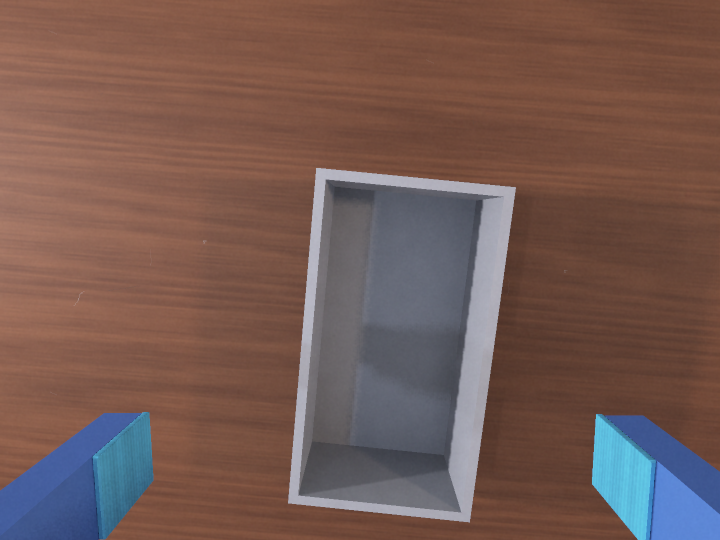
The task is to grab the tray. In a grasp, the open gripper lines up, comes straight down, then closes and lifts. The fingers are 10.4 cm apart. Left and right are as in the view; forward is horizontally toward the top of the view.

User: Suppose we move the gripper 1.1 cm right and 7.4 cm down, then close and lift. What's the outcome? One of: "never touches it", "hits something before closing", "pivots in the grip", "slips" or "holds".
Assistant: never touches it

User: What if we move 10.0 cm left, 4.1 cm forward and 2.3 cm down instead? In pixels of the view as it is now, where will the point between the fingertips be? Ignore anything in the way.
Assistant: (12, 261)

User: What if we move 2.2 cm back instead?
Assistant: (370, 533)

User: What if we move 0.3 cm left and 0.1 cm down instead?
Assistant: (356, 445)
